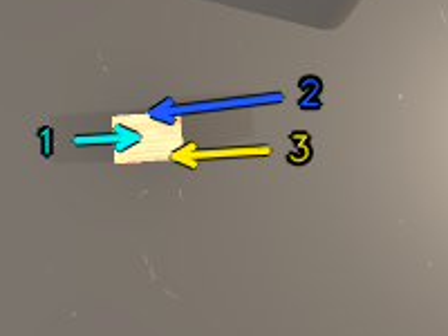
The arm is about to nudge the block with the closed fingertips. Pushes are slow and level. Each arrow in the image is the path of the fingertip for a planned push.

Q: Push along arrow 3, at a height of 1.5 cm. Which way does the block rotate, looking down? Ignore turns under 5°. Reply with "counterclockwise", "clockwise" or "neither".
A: clockwise
